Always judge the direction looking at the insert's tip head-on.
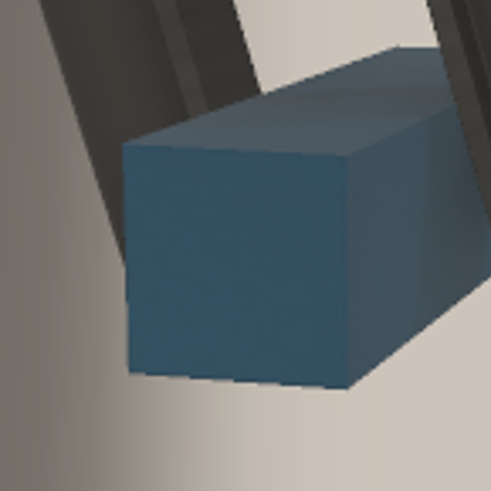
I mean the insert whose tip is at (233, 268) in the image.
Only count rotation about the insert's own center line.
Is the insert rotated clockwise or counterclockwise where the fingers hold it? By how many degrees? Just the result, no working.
clockwise, 18°

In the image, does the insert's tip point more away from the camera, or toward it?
toward
